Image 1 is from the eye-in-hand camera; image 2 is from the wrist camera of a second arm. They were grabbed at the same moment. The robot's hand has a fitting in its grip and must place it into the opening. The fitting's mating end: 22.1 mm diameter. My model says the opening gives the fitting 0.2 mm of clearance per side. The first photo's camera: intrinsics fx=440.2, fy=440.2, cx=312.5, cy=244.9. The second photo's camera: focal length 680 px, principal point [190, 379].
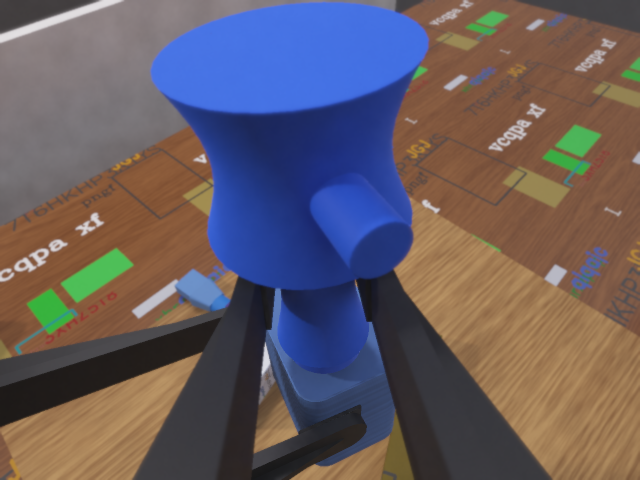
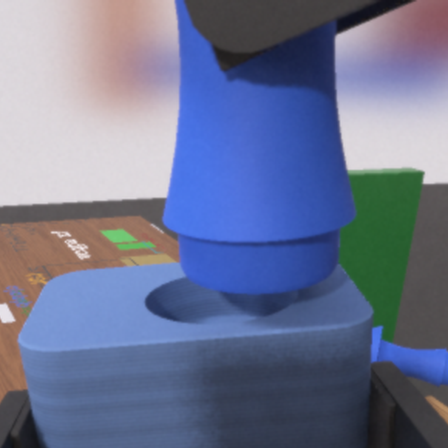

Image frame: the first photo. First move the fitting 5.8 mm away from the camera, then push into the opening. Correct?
Yes. It's already straight, so go ahead.

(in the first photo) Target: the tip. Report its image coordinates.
[324, 341]

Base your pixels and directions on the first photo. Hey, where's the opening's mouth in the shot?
[322, 334]

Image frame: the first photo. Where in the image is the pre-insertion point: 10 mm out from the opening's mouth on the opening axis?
[321, 314]

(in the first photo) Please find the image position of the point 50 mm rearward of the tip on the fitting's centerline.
[308, 211]

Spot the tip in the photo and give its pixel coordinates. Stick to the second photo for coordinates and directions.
[258, 267]

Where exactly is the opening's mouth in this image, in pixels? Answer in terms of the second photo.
[220, 295]

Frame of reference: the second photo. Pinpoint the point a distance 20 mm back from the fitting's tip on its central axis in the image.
[257, 116]

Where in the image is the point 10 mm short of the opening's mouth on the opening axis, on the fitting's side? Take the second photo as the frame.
[216, 227]

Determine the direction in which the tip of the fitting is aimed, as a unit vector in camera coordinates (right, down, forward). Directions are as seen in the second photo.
[0.06, 0.88, 0.47]

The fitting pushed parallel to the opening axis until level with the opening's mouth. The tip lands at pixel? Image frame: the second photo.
[259, 296]

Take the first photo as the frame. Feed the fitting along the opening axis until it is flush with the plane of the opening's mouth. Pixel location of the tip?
[325, 349]

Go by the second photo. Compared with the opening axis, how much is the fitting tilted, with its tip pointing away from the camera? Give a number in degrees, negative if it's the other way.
2
